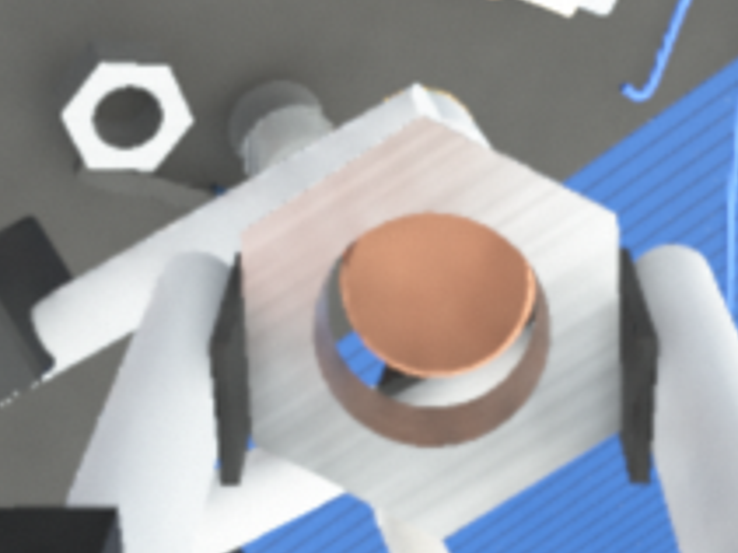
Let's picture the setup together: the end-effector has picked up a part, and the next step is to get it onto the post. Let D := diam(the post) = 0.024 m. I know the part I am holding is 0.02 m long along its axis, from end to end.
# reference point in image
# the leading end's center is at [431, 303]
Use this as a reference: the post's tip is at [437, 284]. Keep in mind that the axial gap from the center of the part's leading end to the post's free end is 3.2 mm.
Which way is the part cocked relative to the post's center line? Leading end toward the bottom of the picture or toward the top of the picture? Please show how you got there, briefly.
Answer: Leading end at [431, 303]
20 mm back along its center line: [431, 330]
If it were straight, that would be at [434, 341]
The difference has a component of 10.4 px toward the top of the picture
At about 9.44 px/mm, that's 10.4 / 9.44 = 1.1 mm
Its tail end leans asin(1.1 / 20) = 3° that way, so its leading end points toward the bottom of the picture
=> Down

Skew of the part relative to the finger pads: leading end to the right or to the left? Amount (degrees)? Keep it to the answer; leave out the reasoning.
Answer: 0°

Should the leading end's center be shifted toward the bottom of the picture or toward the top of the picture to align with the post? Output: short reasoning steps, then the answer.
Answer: Leading end at [431, 303], post at [437, 284]
Gap along the axis ≈ 3.2 mm
Pushed straight on, it lands at [430, 298]
Its miss has a component of 13.8 px toward the bottom of the picture
Scale that way ≈ 8.24 px/mm
Offset = 13.8 / 8.24 = 1.7 mm
=> Up

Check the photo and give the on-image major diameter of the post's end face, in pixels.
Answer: 182 px

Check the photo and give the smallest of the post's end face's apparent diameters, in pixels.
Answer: 178 px

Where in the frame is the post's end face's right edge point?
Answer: [529, 284]

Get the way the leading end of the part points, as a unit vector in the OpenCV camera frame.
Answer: [0.04, -0.13, 0.99]

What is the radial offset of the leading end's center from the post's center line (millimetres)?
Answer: 1.9 mm
